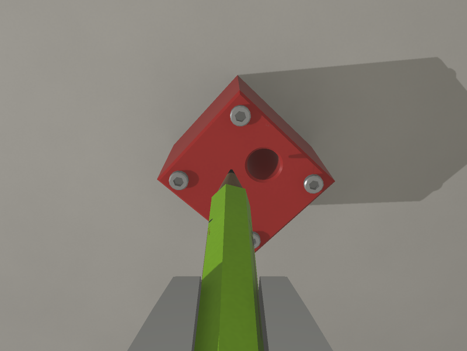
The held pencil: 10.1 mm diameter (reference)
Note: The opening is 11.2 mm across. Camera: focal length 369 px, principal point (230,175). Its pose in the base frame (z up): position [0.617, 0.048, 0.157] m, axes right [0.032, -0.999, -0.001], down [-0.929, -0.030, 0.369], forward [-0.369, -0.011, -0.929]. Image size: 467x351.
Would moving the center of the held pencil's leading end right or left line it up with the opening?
Right
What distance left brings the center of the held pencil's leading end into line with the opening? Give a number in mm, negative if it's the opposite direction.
-10.6
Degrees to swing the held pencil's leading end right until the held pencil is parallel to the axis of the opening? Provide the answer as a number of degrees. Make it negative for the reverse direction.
-0.3
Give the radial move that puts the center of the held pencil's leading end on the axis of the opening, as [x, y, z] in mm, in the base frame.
[-1.3, -11.0, 0.0]
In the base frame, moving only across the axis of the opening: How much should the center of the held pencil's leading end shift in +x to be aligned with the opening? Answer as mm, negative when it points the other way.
-1.3
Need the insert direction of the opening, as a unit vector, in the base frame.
[0.00, 0.00, -1.00]
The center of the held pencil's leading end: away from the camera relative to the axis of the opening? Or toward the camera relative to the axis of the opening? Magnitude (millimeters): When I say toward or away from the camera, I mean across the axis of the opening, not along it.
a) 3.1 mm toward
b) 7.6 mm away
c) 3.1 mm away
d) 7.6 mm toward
a
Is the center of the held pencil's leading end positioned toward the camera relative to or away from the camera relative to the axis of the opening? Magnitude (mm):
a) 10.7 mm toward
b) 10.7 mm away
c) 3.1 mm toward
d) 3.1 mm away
c
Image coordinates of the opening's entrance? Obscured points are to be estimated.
(263,165)
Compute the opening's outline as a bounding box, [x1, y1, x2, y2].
[247, 149, 280, 180]
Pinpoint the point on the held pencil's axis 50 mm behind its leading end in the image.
(230,268)
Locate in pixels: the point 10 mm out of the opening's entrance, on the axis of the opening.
(266,176)
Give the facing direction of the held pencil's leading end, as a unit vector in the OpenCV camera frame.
[0.01, -0.37, 0.93]
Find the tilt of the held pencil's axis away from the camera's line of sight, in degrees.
20.9 degrees
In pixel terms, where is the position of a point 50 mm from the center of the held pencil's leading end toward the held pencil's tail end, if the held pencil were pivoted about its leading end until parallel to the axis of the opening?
(231,268)
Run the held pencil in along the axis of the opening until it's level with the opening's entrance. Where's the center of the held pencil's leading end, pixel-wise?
(231,160)
